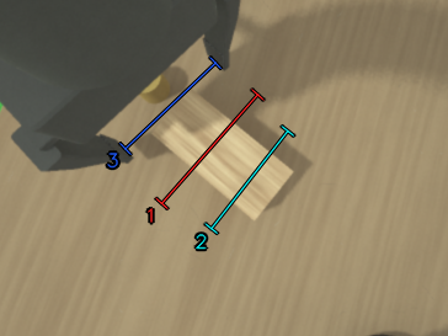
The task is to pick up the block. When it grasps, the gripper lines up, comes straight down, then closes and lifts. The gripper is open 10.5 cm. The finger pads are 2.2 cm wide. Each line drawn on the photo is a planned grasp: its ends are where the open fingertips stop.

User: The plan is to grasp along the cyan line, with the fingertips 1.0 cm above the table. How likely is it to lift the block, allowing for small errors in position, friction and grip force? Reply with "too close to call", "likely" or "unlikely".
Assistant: likely
